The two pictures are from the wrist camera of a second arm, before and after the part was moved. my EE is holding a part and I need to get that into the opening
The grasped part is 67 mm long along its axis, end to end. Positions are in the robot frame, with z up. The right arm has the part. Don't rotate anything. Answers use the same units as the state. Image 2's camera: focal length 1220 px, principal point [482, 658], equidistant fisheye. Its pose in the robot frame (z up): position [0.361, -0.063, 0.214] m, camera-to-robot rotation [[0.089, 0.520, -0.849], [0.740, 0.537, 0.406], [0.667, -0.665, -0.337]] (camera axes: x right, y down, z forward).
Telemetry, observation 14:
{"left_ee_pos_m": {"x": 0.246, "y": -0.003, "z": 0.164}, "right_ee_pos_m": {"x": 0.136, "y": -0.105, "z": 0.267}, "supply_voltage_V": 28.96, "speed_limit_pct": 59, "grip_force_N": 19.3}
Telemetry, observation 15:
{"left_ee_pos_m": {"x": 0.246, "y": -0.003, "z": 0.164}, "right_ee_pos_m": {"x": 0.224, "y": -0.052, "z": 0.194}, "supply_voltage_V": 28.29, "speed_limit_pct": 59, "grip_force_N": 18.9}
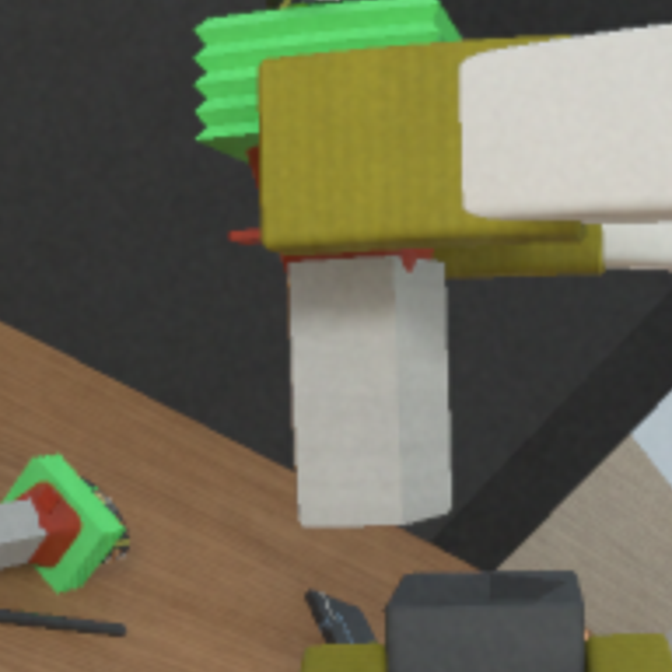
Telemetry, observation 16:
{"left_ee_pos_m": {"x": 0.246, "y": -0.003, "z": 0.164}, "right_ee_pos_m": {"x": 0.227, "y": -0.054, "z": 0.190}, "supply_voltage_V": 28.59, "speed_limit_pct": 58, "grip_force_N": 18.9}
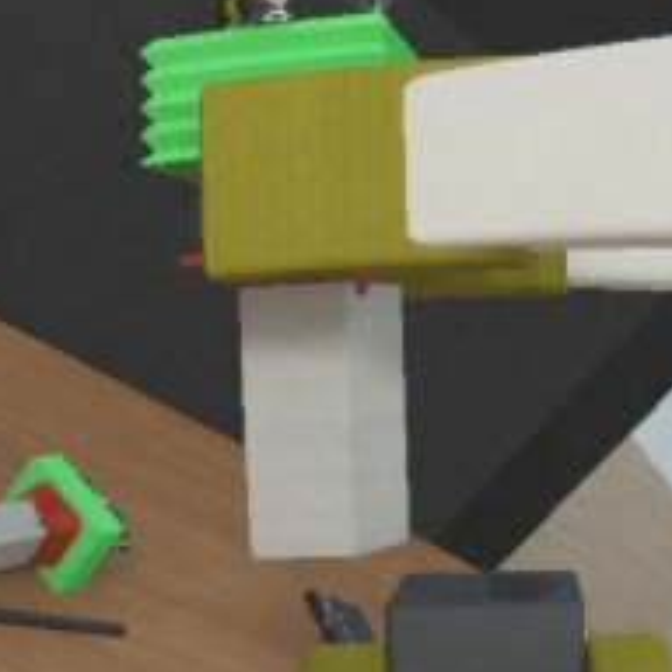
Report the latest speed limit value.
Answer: 58%
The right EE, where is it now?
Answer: {"x": 0.227, "y": -0.054, "z": 0.190}
